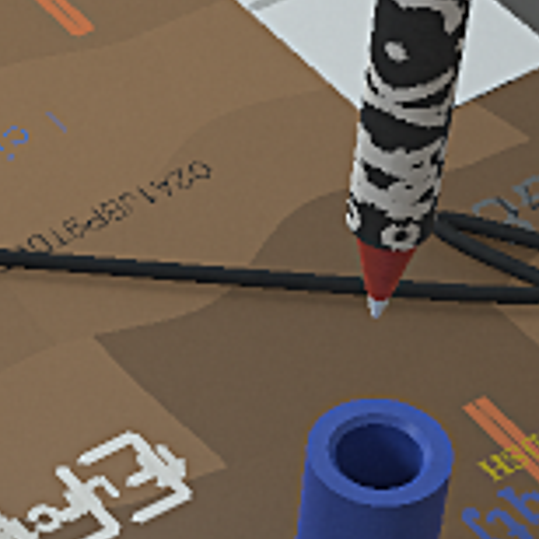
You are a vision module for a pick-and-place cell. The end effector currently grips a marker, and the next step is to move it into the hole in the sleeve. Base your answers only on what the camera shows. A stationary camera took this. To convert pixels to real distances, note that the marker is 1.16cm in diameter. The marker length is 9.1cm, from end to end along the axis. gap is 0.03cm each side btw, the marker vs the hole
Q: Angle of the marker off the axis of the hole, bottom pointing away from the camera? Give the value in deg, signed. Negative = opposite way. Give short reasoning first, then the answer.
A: If it were straight, the marker would be seen about 45° from end-on
It's seen about 44° from end-on
Its back end leans 45 - 44 = 1° closer to the camera, so its bottom points farther from the camera
So: 1
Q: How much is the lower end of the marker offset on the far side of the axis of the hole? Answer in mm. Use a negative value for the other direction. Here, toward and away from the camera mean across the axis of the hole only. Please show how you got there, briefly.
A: Bottom at [375, 315], hole at [379, 451]
Gap along the axis ≈ 11.0 mm
Pushed straight in, it lands at [368, 369]
Its miss has a component of 79.2 px farther from the camera
Scale that way ≈ 5.18 px/mm
Offset = 79.2 / 5.18 = 15.3 mm
So: 15.3
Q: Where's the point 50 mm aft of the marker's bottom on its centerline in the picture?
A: [417, 39]
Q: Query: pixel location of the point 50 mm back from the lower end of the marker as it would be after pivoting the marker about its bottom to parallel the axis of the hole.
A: [414, 34]
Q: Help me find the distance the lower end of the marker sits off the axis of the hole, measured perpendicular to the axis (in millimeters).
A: 15.6 mm
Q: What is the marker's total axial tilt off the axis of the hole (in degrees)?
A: 1°
